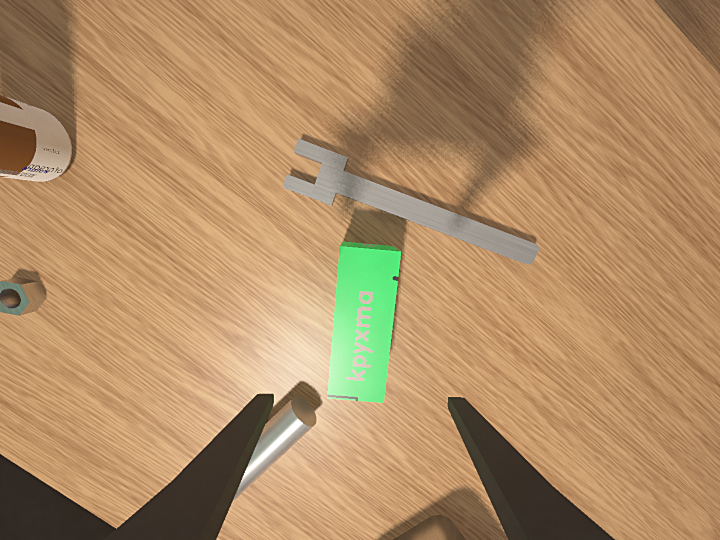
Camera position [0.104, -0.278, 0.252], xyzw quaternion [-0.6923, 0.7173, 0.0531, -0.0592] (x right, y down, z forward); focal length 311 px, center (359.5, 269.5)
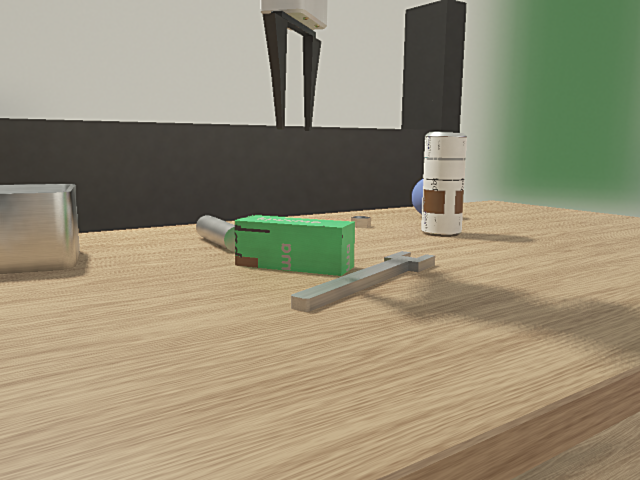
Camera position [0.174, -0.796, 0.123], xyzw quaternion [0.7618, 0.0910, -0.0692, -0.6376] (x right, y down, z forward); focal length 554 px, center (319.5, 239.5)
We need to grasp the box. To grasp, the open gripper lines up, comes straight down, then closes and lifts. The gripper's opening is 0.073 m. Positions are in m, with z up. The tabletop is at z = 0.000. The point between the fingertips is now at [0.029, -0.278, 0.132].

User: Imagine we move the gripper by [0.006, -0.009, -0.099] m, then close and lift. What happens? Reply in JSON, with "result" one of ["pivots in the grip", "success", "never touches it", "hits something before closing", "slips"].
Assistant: {"result": "success"}
